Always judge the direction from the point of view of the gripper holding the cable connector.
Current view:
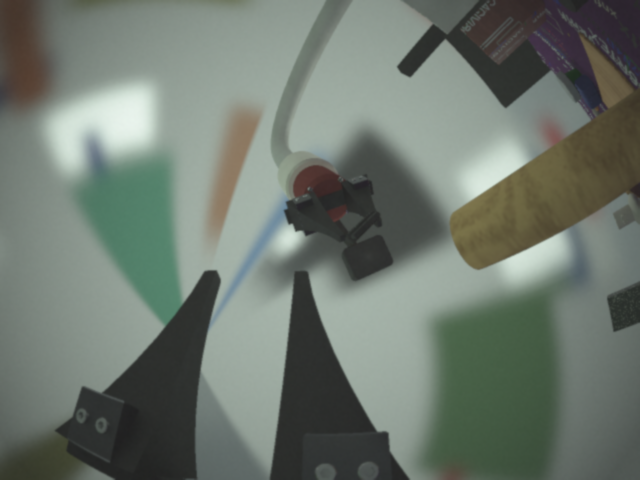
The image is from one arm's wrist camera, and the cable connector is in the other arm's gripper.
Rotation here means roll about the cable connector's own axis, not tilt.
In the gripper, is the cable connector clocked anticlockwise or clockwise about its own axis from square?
clockwise

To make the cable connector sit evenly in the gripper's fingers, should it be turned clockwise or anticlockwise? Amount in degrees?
anticlockwise, 22.2°
